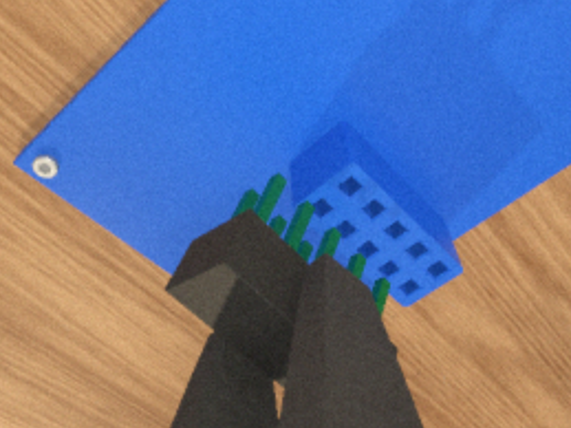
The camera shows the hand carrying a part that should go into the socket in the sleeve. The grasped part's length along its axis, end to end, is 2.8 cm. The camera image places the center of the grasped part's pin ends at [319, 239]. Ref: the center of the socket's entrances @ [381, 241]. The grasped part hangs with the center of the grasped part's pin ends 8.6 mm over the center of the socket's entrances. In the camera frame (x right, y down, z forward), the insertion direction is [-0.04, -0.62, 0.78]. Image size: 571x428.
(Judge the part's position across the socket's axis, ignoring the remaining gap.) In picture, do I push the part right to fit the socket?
Yes

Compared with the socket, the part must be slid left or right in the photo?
Right

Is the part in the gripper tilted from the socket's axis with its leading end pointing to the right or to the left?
Right

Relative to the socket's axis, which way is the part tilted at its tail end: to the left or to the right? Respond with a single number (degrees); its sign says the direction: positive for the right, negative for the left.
-21

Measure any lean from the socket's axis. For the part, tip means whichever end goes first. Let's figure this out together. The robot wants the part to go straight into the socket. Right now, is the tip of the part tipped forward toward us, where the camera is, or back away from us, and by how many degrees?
Forward toward us, 5 degrees.

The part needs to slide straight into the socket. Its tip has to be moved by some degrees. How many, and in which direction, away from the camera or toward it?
5 degrees, away from the camera.
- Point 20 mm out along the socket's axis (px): [396, 304]

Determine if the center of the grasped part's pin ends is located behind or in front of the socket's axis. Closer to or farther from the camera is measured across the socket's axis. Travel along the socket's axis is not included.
In front

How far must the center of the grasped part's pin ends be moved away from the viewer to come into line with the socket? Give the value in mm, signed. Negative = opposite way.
+11
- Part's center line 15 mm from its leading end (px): [297, 294]
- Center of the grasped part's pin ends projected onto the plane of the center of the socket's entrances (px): [316, 214]

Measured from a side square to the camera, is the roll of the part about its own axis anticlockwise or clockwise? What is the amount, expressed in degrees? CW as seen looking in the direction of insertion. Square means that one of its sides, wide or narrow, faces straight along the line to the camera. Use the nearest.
32° clockwise

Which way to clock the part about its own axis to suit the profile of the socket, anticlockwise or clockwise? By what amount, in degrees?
1° clockwise
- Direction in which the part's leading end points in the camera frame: [0.31, -0.70, 0.64]
